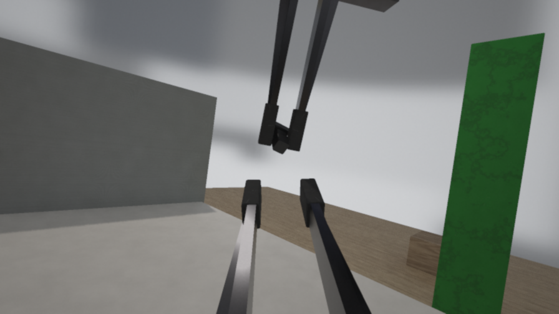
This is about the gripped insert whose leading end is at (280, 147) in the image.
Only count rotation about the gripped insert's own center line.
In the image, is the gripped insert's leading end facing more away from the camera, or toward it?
toward
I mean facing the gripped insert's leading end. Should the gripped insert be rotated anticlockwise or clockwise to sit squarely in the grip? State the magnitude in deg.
20° anticlockwise
